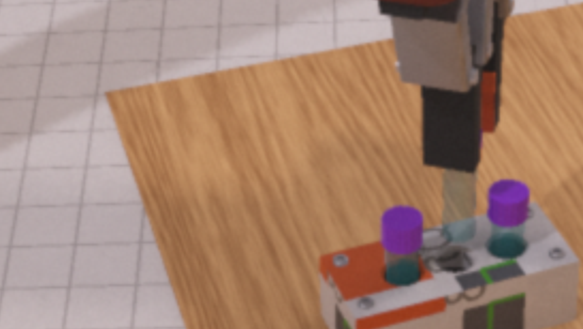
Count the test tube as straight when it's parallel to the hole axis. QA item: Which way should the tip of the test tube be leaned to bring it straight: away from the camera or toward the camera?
The tip should be leaned 13° away from the camera.

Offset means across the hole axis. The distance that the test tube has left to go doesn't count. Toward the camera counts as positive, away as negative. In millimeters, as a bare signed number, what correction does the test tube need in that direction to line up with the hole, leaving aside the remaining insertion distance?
4.6
